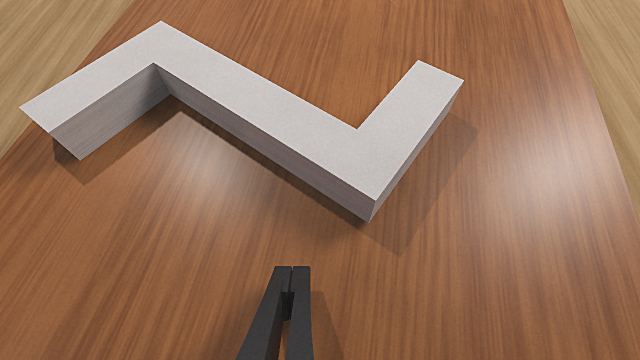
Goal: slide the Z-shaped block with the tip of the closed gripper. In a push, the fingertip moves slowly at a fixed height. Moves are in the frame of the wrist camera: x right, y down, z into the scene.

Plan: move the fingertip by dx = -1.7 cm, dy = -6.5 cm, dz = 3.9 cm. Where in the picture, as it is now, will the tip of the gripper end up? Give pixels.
[264, 117]

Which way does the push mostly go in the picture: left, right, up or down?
up

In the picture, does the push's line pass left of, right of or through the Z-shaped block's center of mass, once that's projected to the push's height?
Right of it

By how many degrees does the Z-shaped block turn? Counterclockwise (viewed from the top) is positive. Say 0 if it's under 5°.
13
